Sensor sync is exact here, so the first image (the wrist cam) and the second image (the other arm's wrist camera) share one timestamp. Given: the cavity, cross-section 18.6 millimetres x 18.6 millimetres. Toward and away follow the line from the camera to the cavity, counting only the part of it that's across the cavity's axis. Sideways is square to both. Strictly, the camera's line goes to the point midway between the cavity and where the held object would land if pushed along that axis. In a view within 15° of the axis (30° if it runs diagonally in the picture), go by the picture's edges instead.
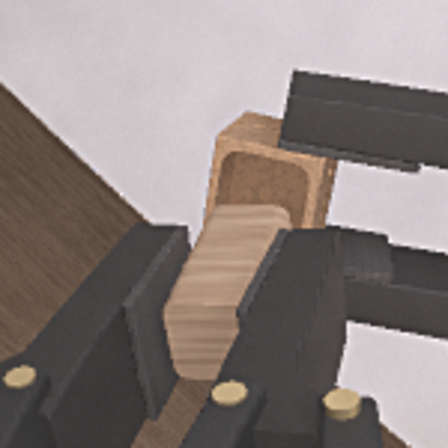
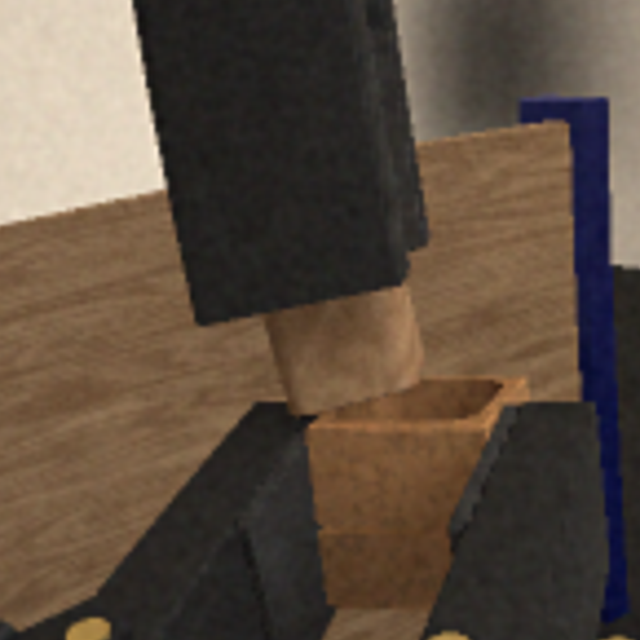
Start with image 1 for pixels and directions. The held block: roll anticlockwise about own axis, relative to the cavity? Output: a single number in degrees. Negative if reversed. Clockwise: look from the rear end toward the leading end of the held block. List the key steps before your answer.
Across its leading end, its midline runs from (212, 240) to (292, 241)
Matched to the cavity, that would run from (212, 232) to (292, 248)
So it's rolled about 12° anticlockwise
=> 12
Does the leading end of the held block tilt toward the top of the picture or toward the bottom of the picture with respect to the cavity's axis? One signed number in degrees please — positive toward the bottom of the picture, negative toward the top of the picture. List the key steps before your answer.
Leading end at (252, 240)
30 mm back along its center line: (218, 328)
If it were straight, that would be at (208, 300)
The difference has a component of 30.0 px toward the bottom of the picture
At about 5.35 px/mm, that's 30.0 / 5.35 = 5.6 mm
Its rear end leans asin(5.6 / 30) = 11° that way, so its leading end points toward the top of the picture
=> -11
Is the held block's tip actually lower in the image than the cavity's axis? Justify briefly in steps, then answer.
Leading end at (252, 240), cavity at (260, 200)
Gap along the axis ≈ 1.8 mm
Pushed straight in, it lands at (254, 237)
Its miss has a component of 36.6 px toward the bottom of the picture
Scale that way ≈ 4.76 px/mm
Offset = 36.6 / 4.76 = 7.7 mm
=> Yes
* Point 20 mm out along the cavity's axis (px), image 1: (233, 234)
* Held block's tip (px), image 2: (359, 385)
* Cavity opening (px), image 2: (421, 399)
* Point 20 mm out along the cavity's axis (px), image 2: (410, 239)
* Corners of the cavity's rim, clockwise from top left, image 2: (326, 421), (375, 379), (510, 379), (473, 421)
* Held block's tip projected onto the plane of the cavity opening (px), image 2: (361, 399)
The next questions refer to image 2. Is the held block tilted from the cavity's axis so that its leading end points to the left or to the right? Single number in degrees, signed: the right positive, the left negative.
11
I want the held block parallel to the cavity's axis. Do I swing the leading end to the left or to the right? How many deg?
11° left
